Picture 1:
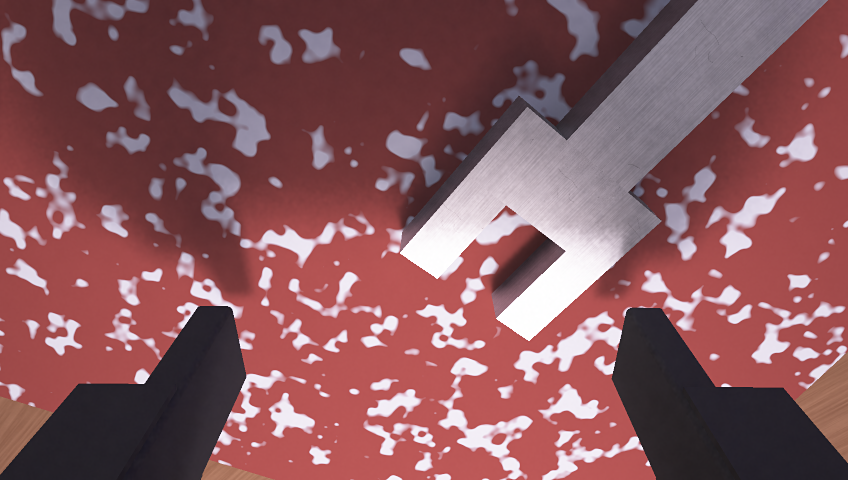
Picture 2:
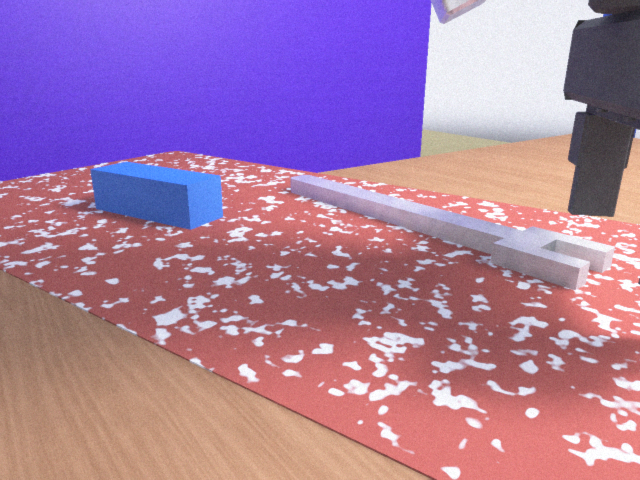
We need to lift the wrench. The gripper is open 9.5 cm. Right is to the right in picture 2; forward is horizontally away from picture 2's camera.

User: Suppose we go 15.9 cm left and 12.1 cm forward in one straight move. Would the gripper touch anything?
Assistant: No
